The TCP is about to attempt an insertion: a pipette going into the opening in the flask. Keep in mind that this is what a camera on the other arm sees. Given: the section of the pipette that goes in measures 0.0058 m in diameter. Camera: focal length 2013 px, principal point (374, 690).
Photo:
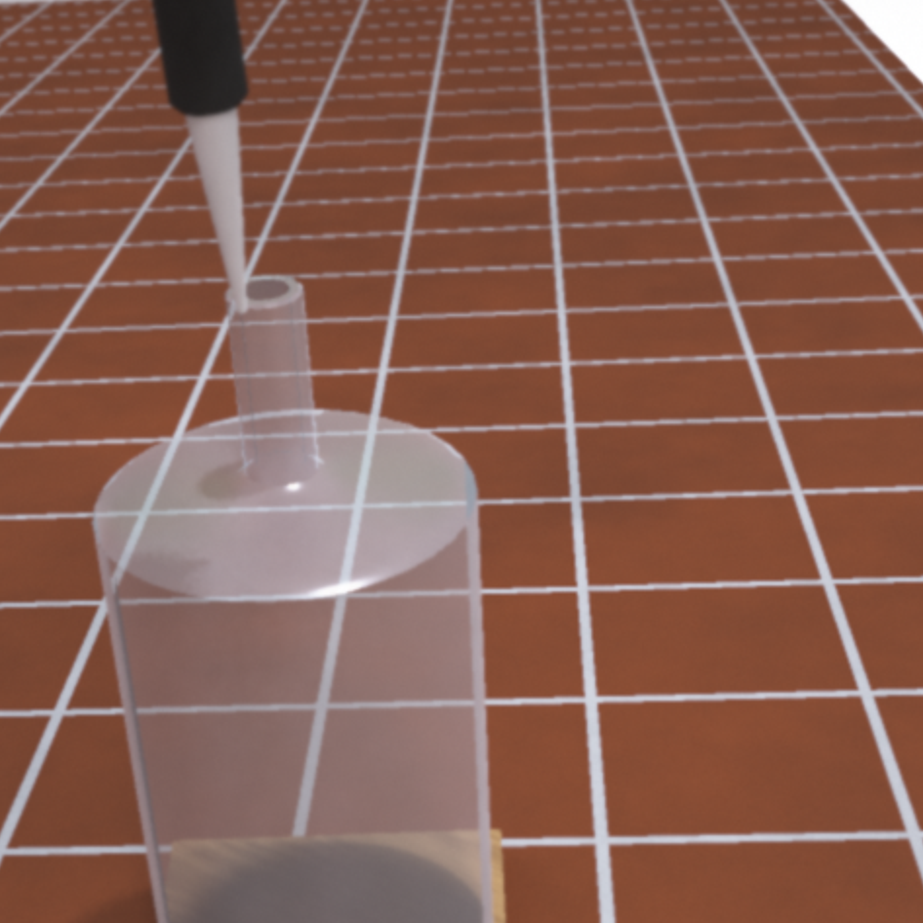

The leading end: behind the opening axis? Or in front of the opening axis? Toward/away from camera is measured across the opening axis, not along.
In front
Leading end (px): (242, 311)
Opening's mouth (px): (263, 289)
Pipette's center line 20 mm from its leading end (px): (215, 139)
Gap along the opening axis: 4.6 mm
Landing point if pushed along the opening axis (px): (245, 348)
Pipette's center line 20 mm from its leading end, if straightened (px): (223, 139)
